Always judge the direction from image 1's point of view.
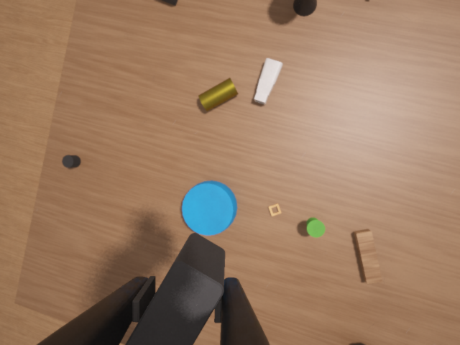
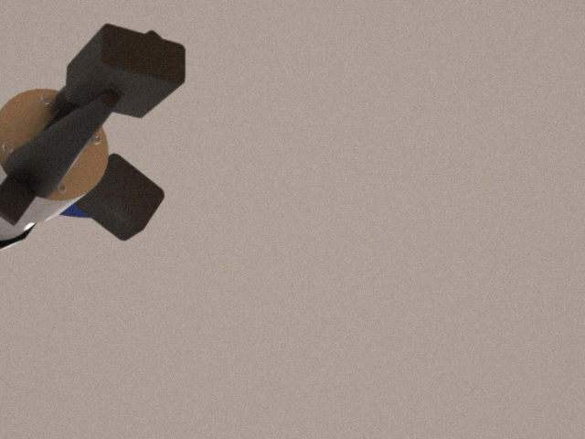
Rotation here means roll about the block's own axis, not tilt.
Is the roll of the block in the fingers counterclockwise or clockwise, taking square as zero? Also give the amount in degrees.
clockwise, 30 deg
